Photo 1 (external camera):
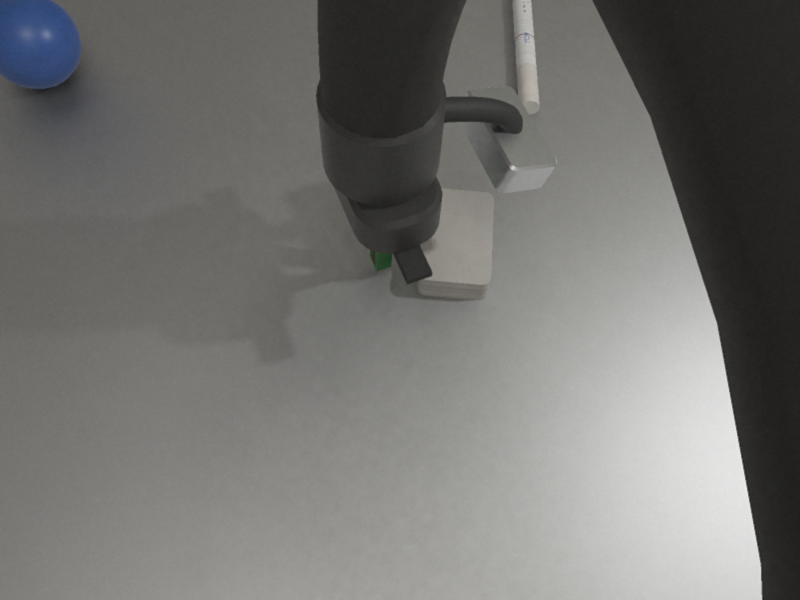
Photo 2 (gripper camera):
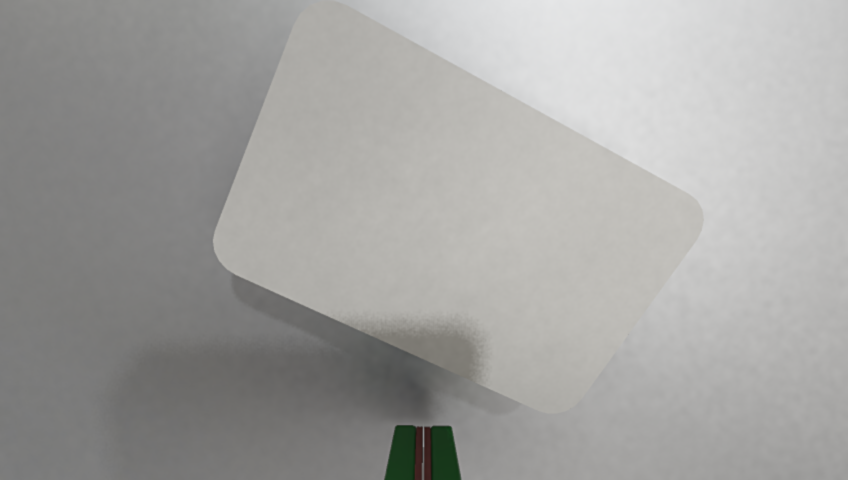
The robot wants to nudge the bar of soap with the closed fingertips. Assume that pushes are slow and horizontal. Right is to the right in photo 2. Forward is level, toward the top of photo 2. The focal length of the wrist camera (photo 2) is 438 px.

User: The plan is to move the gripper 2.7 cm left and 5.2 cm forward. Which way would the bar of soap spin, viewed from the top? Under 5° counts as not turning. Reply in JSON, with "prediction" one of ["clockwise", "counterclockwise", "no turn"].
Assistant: {"prediction": "clockwise"}
